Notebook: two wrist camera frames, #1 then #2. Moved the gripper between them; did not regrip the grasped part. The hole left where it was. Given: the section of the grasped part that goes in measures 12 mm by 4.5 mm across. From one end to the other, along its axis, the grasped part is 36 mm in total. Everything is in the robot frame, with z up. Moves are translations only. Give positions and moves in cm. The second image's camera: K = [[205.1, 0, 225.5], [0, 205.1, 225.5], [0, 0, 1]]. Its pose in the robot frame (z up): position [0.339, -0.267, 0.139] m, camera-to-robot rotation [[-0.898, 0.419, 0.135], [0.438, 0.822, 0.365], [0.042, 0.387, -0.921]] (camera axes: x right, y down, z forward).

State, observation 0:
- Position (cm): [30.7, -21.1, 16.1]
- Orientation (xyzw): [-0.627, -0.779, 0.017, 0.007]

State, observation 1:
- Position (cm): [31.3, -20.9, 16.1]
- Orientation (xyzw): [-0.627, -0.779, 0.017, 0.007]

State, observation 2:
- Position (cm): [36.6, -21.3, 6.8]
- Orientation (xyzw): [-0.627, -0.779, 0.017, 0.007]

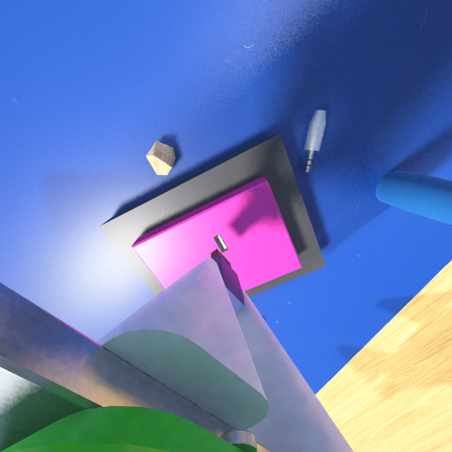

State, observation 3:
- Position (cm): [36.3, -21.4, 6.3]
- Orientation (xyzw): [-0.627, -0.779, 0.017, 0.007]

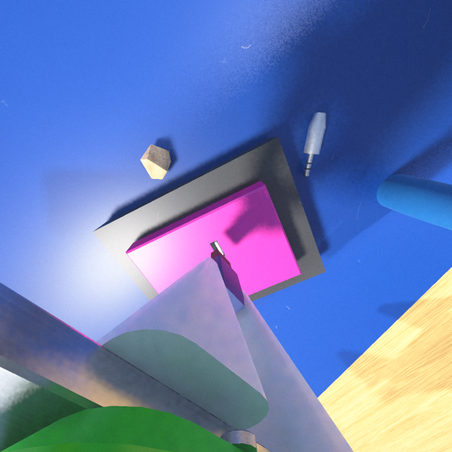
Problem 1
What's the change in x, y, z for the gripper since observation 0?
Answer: [5.6, -0.3, -9.8]
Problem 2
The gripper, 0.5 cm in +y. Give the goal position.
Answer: [36.3, -20.9, 6.3]
